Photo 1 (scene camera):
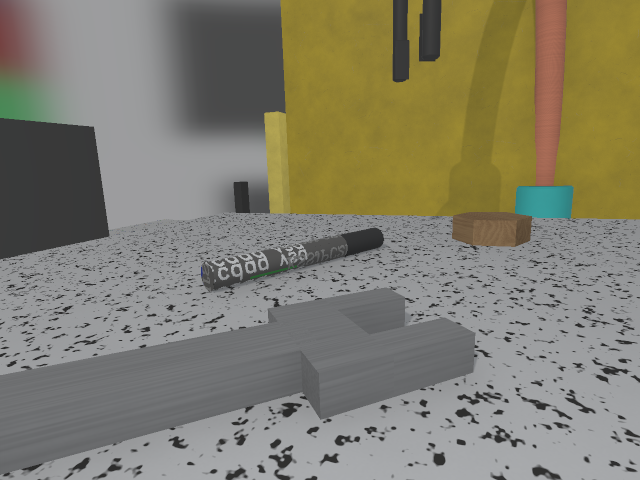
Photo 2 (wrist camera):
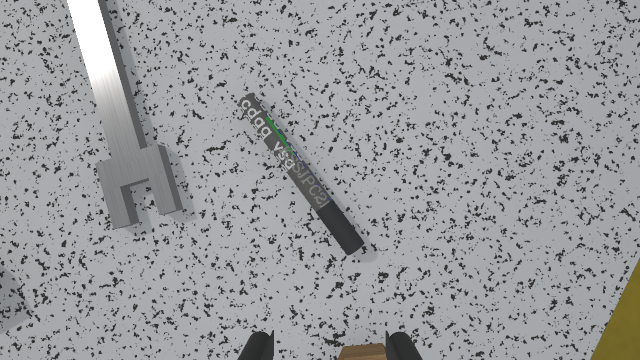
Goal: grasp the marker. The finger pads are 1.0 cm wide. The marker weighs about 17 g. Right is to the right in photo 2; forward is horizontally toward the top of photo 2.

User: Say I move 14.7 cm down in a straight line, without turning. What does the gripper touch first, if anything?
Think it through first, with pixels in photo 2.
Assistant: Path of the gripper's tip: (329, 342) to (329, 269)
Height above the table: 12.5 cm to -2.2 cm
After 12.6 cm, a finger hits the table at (360, 281).
Answer: The table
